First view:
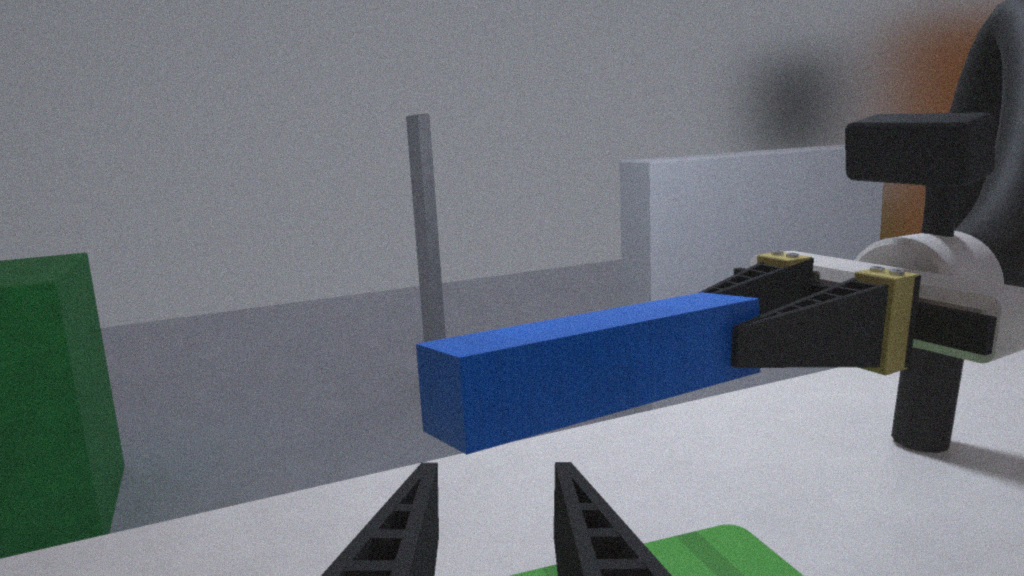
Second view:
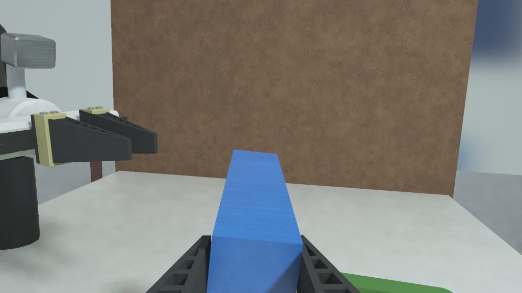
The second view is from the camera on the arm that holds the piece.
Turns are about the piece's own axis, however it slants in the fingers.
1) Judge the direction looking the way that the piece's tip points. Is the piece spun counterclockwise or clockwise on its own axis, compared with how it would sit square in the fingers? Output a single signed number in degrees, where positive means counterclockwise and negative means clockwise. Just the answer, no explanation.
-6

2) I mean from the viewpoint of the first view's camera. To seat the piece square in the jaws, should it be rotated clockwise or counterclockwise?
Clockwise

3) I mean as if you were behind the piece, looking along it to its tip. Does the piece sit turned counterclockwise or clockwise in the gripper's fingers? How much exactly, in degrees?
Clockwise, 6°

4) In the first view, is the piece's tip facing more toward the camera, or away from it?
Toward
